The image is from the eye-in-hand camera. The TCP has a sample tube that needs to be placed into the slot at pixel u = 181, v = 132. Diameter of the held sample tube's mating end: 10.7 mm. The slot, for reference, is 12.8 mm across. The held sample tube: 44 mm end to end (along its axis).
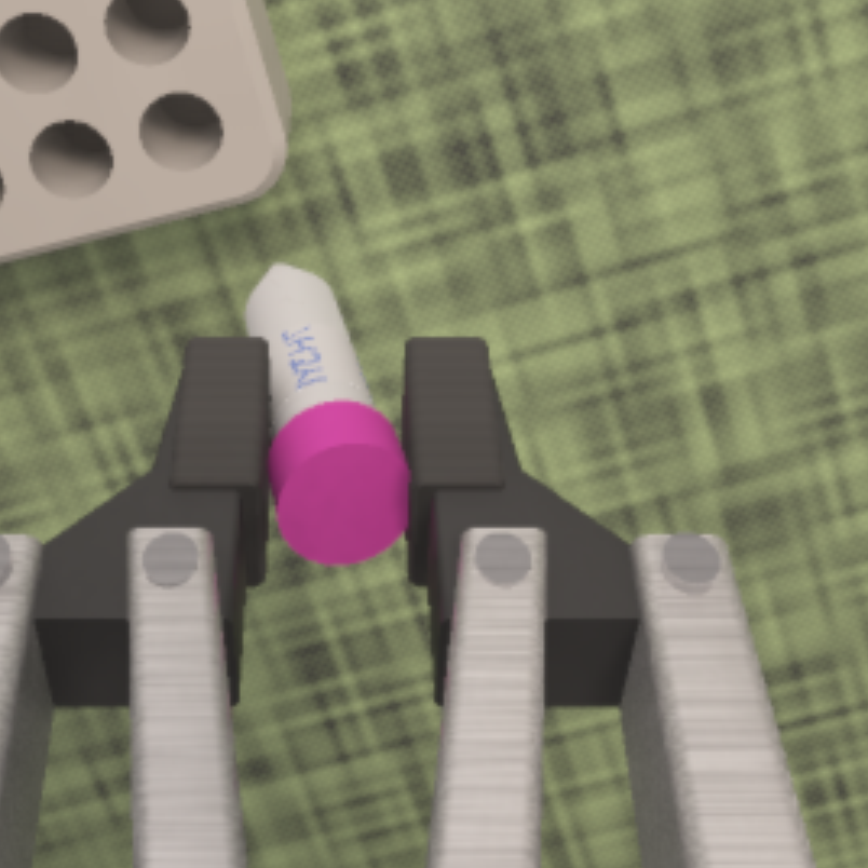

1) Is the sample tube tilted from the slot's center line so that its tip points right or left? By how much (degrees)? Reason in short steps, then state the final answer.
Tip at x=279, y=273
30 mm back along its center line: x=320, y=413
If it were straight, that would be at x=266, y=409
The difference has a component of 53.8 px right
At about 9.88 px/mm, that's 53.8 / 9.88 = 5.4 mm
Its rear end leans asin(5.4 / 30) = 10° that way, so its tip points left
Answer: 10° left

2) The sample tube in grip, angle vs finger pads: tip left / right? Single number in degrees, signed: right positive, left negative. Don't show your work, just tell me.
-10
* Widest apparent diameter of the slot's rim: 84 px
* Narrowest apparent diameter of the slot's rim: 78 px
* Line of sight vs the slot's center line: 22°
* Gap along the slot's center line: 38.7 mm
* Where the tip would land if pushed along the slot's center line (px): x=290, y=156
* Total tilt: 10°
